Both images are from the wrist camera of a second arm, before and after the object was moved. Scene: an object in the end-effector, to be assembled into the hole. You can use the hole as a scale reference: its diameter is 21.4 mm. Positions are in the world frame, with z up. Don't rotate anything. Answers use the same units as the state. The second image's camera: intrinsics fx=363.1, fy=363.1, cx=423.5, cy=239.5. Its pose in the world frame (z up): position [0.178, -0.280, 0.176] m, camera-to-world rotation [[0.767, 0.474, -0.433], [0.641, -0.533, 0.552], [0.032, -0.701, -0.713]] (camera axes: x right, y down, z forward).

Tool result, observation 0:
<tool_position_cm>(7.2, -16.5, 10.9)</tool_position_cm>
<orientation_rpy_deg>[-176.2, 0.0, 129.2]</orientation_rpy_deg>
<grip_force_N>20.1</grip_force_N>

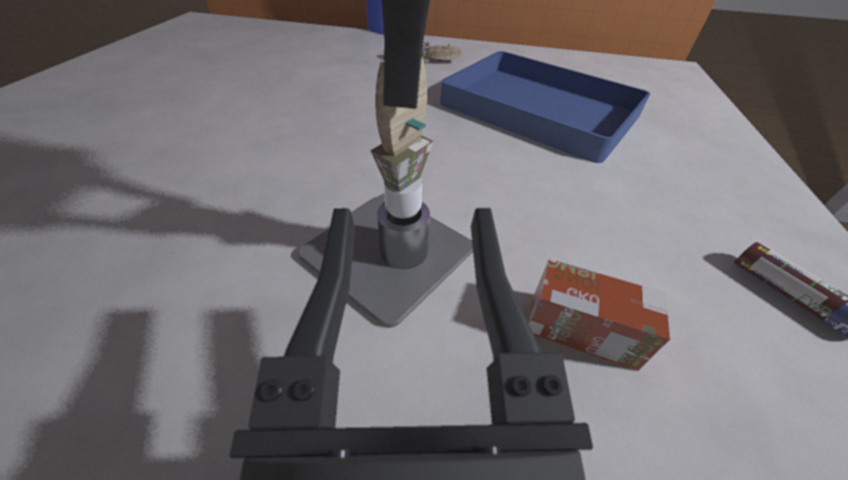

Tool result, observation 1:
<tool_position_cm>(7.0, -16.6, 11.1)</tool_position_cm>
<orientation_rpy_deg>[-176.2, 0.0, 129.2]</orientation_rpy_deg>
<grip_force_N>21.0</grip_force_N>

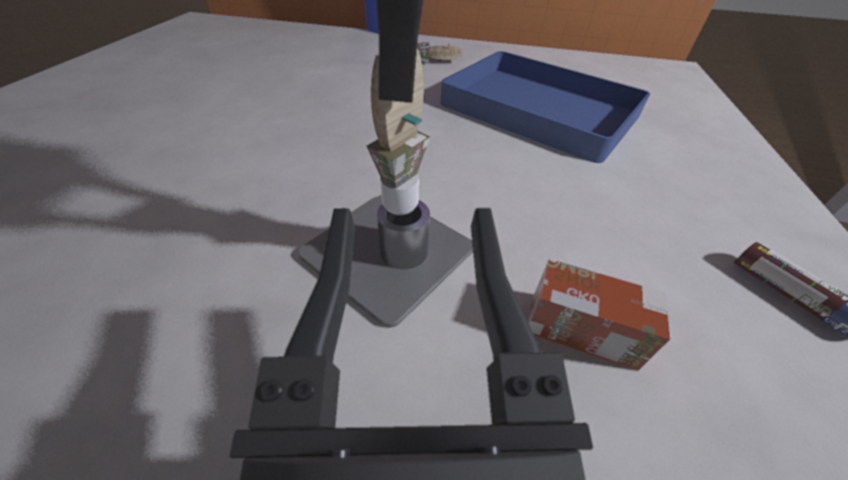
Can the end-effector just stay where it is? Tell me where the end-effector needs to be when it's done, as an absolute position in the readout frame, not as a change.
(7.0, -16.6, 11.1)
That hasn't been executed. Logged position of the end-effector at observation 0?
(7.2, -16.5, 10.9)
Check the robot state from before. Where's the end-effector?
(7.0, -16.6, 11.1)
